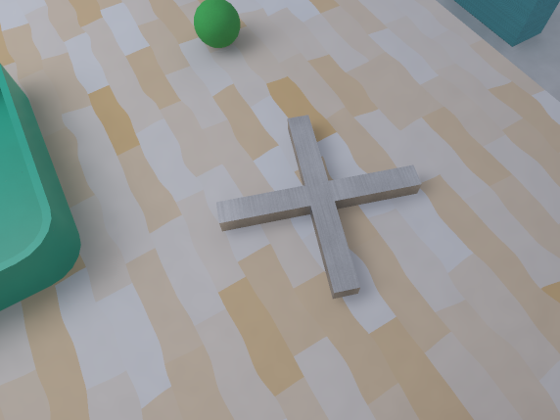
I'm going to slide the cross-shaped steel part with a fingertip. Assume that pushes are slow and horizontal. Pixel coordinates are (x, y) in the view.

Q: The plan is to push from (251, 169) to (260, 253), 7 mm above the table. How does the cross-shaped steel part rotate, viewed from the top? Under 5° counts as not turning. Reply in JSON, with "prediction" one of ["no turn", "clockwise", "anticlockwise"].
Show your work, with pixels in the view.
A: In the view, it goes mostly down.
The center of mass is at (319, 197).
The push's line passes left of the center of mass.
Pushing down, left of the center of mass, turns it counterclockwise.
Answer: {"prediction": "anticlockwise"}
